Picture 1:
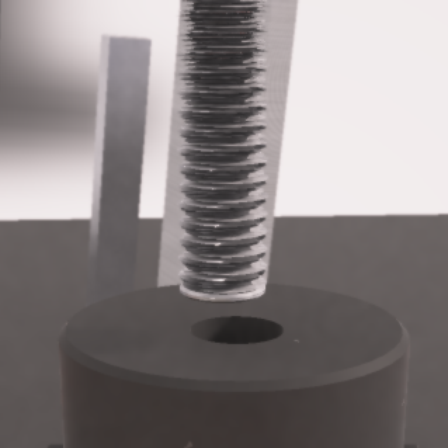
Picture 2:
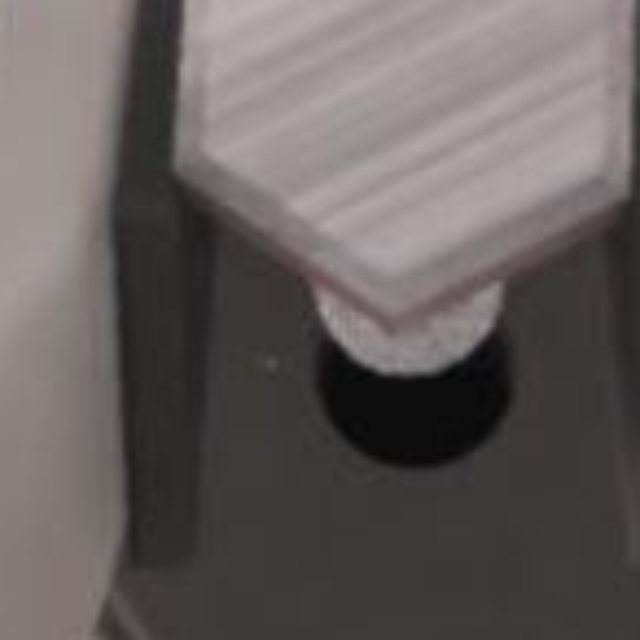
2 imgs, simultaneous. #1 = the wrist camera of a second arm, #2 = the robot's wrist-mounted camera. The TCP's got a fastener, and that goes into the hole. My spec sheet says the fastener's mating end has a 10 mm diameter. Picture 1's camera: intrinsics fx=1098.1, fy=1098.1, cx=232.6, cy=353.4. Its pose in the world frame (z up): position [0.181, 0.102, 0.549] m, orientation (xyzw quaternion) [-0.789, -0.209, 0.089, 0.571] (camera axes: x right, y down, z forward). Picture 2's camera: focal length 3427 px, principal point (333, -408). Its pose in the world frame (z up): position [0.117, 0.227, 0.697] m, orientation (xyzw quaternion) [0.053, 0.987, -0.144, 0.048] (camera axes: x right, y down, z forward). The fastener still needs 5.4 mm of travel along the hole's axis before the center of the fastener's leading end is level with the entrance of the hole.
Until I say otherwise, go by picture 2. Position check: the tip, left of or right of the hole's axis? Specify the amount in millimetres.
Left, 0.3 mm
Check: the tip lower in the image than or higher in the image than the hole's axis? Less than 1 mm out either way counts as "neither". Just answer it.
Higher
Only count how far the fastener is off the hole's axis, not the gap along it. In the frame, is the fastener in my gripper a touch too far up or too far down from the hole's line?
up
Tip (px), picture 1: (222, 292)
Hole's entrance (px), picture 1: (236, 329)
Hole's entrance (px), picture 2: (415, 364)
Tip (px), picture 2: (408, 281)
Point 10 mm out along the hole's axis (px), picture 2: (415, 345)
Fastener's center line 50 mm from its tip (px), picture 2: (407, 126)
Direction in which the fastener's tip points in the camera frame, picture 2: [0.02, 0.31, 0.95]
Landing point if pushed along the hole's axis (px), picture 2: (408, 293)
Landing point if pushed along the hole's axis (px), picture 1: (222, 338)
